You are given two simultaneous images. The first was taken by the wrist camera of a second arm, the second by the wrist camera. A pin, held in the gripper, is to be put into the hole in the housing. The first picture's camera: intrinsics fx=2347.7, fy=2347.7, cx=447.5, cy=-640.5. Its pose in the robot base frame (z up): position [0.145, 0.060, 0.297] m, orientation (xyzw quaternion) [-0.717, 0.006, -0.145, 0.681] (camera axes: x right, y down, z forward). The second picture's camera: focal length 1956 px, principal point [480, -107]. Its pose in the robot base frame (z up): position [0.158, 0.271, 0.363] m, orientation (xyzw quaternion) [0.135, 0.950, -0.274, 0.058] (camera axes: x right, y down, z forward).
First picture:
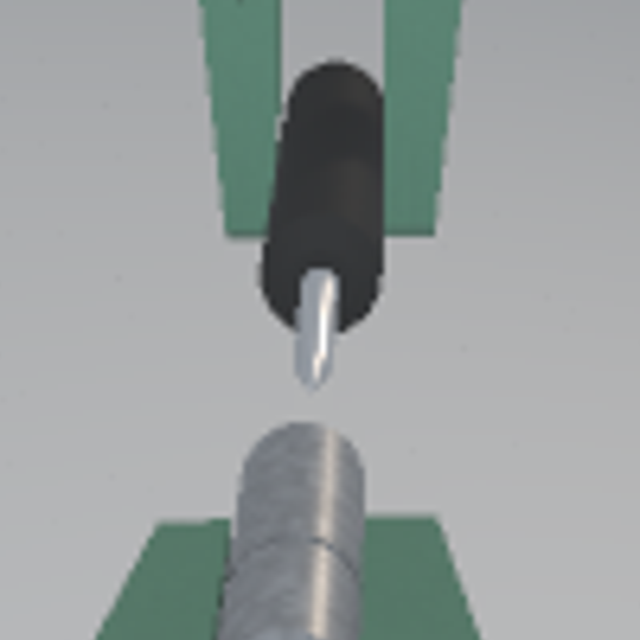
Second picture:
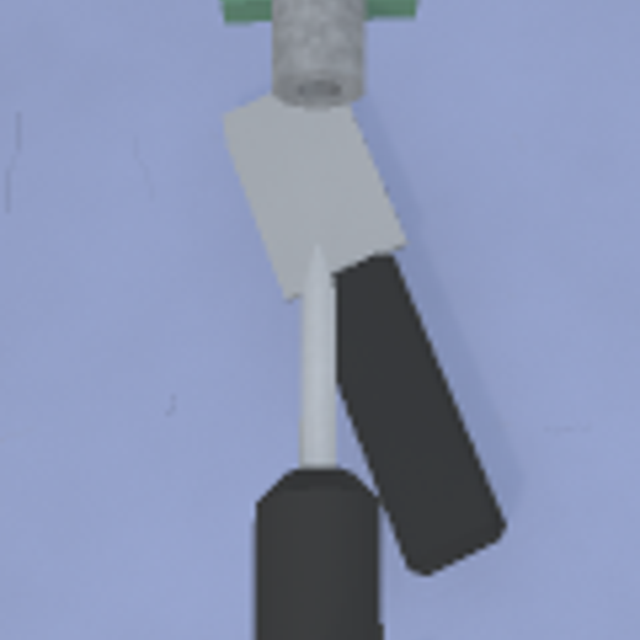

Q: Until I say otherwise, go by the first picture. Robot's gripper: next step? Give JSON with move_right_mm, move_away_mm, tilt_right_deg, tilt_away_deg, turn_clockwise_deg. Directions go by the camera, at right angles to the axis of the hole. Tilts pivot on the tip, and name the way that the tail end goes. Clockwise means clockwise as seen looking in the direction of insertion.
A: {"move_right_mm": 0.0, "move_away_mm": 0.1, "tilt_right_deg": 0, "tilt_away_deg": 0, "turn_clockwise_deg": 0}
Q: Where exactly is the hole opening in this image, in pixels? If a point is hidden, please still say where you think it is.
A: [303, 485]
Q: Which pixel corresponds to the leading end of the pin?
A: [310, 389]
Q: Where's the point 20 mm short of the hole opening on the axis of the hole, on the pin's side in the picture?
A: [314, 346]
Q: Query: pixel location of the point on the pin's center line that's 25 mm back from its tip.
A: [323, 248]
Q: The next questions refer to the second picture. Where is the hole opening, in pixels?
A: [319, 89]
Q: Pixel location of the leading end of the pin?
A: [318, 242]
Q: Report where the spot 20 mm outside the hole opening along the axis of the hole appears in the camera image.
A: [318, 332]
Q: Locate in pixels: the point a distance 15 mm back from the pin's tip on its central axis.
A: [318, 438]
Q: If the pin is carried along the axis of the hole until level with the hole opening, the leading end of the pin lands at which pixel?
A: [318, 89]
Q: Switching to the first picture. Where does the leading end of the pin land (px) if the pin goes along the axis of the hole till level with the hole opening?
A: [303, 483]
